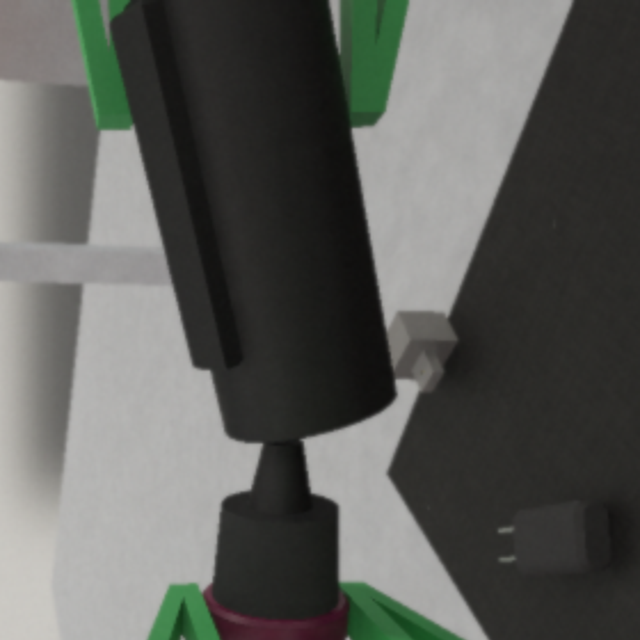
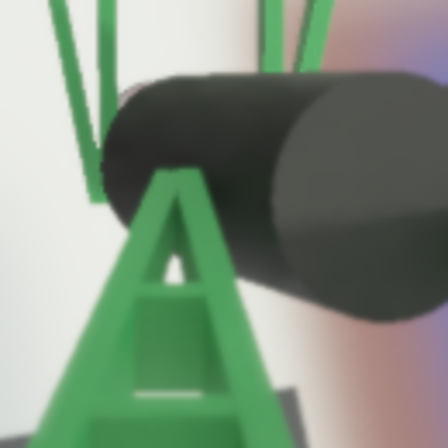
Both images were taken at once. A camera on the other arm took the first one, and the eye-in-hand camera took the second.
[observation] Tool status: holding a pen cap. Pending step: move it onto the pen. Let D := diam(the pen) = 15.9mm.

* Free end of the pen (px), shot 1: (283, 441)
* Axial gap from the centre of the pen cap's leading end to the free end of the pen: 3.6 mm
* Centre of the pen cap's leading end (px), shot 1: (309, 413)
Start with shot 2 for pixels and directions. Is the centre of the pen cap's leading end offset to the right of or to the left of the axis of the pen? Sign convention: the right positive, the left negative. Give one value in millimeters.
-2.6
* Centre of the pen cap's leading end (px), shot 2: (186, 164)
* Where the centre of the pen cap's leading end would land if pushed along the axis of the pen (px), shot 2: (184, 162)
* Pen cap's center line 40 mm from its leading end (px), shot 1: (233, 45)
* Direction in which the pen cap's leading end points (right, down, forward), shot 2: [-0.27, -0.01, 0.96]
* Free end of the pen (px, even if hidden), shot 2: (206, 174)
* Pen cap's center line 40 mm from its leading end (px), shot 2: (353, 191)
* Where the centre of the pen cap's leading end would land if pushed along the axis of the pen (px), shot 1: (307, 443)
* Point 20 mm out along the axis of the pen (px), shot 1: (293, 267)
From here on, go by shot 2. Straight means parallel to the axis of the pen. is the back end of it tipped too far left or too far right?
right
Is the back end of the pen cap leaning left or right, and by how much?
Right, 15.2°
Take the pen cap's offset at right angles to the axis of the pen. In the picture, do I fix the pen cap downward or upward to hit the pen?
Fix it downward in the picture.
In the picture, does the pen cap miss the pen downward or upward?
It misses upward in the picture.
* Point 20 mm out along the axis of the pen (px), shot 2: (227, 190)
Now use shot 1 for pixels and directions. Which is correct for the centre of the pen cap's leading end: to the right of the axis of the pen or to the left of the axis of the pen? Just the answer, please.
Right
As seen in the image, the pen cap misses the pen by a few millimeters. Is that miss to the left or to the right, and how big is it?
To the right, 2.8 mm
